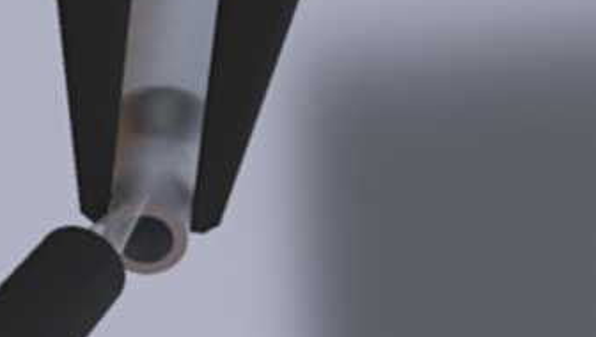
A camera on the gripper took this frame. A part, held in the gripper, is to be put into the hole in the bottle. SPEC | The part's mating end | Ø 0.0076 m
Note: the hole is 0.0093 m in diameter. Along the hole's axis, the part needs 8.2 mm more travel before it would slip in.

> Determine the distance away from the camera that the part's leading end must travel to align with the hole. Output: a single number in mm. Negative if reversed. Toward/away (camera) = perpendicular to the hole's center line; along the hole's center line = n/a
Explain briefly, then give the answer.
Tip at [143, 195], hole at [144, 239]
Gap along the axis ≈ 8.2 mm
Pushed straight in, it lands at [148, 169]
Its miss has a component of 70.3 px nearer to the camera
Scale that way ≈ 5.44 px/mm
Offset = 70.3 / 5.44 = 12.9 mm
Answer: 12.9
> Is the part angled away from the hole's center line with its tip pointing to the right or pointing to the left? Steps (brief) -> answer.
Tip at [143, 195]
30 mm back along its center line: [53, 299]
If it were straight, that would be at [122, 314]
The difference has a component of 70.0 px to the left
At about 7.74 px/mm, that's 70.0 / 7.74 = 9.0 mm
Its rear end leans asin(9.0 / 30) = 17° that way, so its tip points to the right
Answer: right
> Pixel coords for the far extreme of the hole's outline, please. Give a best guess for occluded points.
[140, 263]
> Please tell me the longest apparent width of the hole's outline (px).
58
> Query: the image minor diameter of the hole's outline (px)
48
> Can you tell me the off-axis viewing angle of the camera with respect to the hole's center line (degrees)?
33
